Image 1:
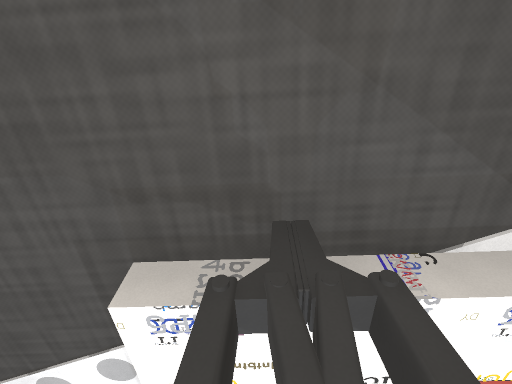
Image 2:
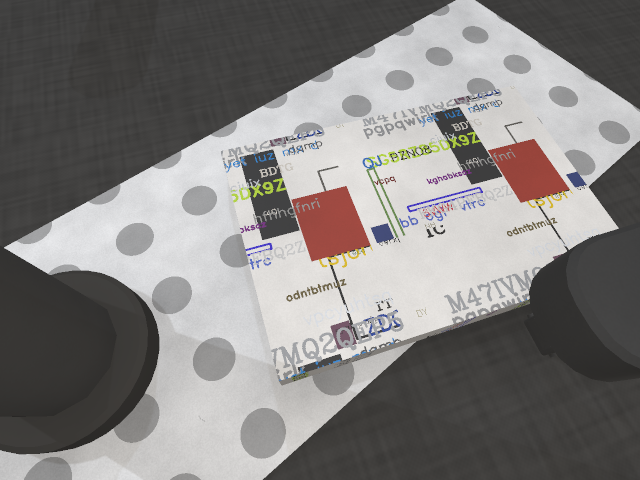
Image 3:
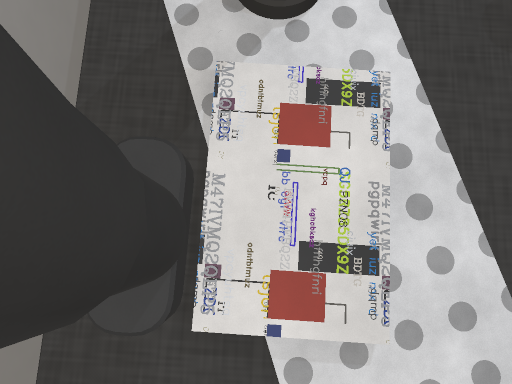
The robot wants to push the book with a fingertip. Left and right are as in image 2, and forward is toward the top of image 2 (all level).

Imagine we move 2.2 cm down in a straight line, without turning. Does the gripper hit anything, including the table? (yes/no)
yes
